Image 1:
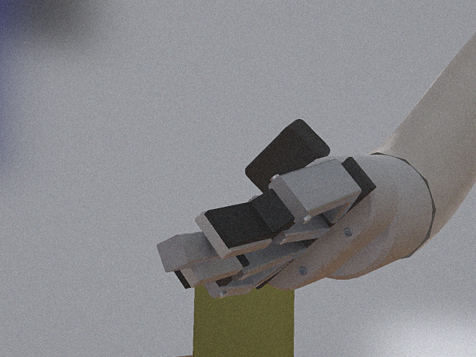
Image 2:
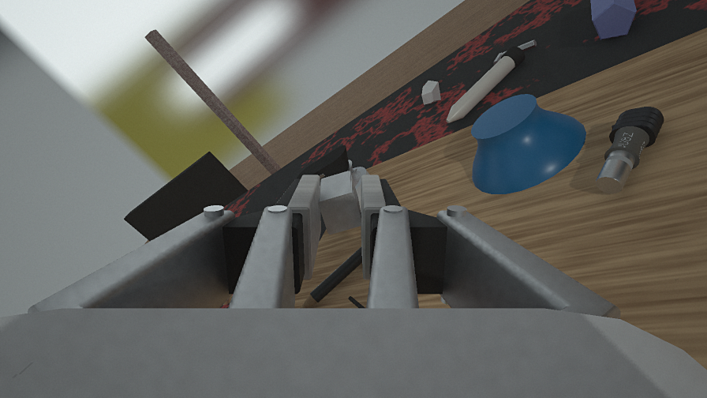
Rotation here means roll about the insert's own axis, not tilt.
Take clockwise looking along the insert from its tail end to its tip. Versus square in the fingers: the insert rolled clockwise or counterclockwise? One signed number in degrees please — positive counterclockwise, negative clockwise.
16
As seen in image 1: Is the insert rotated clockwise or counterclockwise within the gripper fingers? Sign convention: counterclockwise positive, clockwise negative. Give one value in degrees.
-16
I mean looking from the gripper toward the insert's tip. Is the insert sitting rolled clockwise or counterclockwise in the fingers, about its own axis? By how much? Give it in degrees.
Counterclockwise, 16 degrees
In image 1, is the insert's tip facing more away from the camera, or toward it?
Toward
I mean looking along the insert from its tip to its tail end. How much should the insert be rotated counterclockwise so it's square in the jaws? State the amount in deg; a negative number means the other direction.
16
